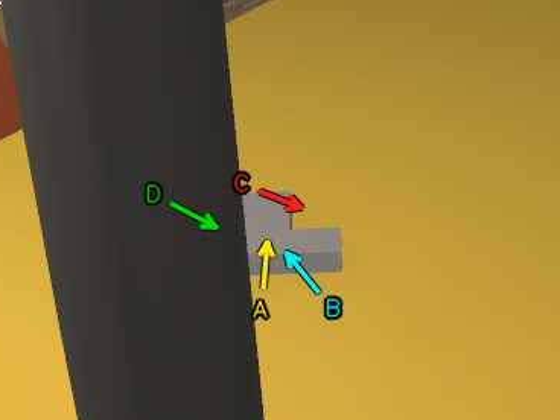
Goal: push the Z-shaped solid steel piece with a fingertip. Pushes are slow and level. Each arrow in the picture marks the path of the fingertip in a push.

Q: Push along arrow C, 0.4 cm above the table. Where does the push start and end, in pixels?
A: From (260, 191) to (300, 207)

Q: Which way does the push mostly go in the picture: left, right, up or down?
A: right

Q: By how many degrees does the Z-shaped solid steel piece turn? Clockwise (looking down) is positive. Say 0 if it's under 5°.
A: 16
